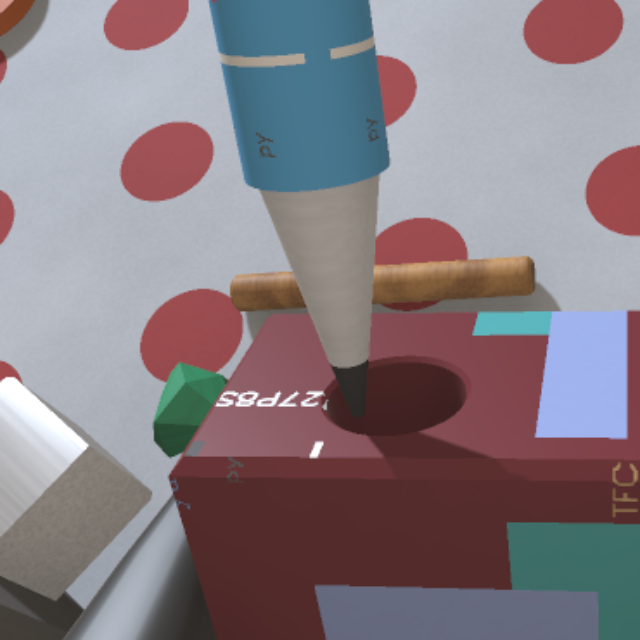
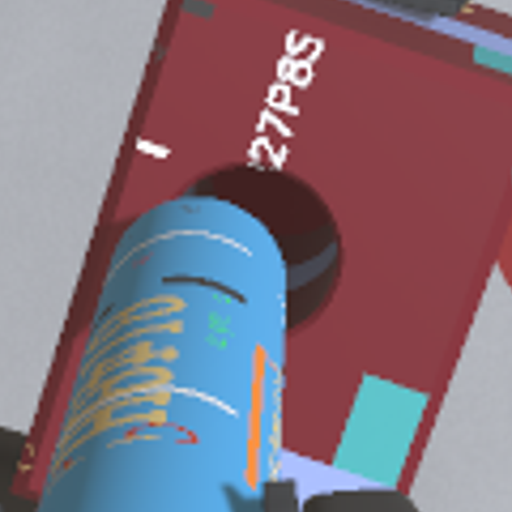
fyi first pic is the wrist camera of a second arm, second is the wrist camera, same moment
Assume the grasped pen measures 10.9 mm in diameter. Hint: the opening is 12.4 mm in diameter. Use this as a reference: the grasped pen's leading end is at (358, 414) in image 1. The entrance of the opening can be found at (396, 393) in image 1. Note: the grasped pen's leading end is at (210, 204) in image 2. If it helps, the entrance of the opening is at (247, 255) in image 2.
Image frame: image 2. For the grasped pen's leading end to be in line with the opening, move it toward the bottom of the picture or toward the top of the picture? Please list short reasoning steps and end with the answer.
Leading end at (210, 204), opening at (247, 255)
Gap along the axis ≈ 0.1 mm
Pushed straight in, it lands at (210, 204)
Its miss has a component of 50.2 px toward the top of the picture
Scale that way ≈ 14.01 px/mm
Offset = 50.2 / 14.01 = 3.6 mm
So: Down
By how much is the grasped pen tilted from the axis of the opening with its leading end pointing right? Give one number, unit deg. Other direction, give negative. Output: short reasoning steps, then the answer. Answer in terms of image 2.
Leading end at (210, 204)
50 mm back along its center line: (172, 435)
If it were straight, that would be at (101, 430)
The difference has a component of 71.0 px right
At about 19.71 px/mm, that's 71.0 / 19.71 = 3.6 mm
Its back end leans asin(3.6 / 50) = 4° that way, so its leading end points left
So: -4
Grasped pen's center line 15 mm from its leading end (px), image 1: (330, 246)
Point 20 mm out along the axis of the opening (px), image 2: (217, 334)
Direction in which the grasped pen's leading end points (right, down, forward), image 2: [0.02, -0.30, 0.95]
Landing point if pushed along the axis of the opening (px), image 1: (358, 415)
